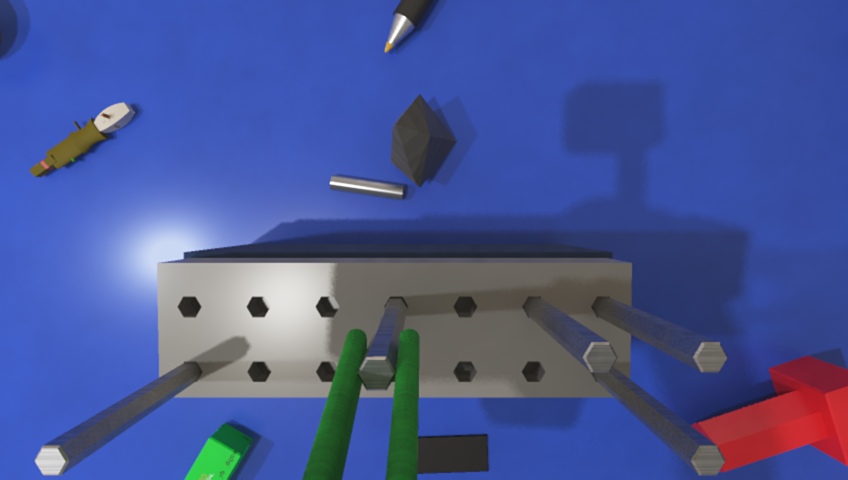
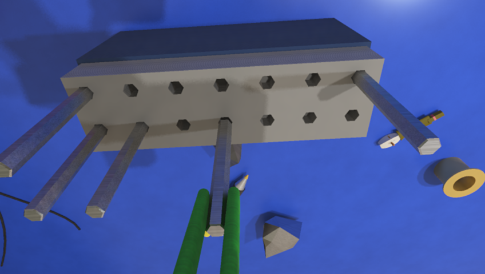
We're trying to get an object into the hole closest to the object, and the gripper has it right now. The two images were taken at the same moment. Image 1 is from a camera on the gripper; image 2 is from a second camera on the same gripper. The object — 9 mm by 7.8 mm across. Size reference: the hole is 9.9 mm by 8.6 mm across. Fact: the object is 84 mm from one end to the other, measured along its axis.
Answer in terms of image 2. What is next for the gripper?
It's lined up and straight, so guide it straight in.
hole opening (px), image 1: (396, 306)
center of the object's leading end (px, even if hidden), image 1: (395, 307)
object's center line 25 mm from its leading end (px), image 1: (392, 320)
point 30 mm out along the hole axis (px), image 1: (391, 322)
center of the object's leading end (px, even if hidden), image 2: (225, 124)
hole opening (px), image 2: (225, 122)
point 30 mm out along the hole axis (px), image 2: (223, 149)
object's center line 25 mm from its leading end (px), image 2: (223, 146)
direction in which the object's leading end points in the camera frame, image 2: [-0.01, -0.55, 0.83]
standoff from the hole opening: 2.4 mm
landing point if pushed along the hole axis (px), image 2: (225, 122)
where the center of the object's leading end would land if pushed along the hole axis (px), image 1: (396, 306)
